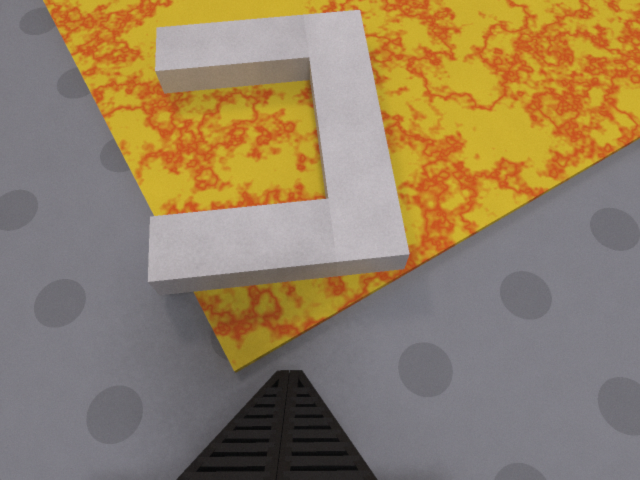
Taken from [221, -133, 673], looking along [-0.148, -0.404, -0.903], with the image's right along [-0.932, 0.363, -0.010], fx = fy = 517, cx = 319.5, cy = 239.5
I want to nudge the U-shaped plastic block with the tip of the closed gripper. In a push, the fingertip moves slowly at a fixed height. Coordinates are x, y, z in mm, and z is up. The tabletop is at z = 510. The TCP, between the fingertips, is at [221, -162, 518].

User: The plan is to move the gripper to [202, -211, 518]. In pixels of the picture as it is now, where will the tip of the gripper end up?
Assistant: [291, 225]

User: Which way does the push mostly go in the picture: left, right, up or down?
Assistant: up

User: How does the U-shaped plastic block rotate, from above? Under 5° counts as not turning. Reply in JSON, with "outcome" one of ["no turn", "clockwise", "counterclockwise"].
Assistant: {"outcome": "no turn"}
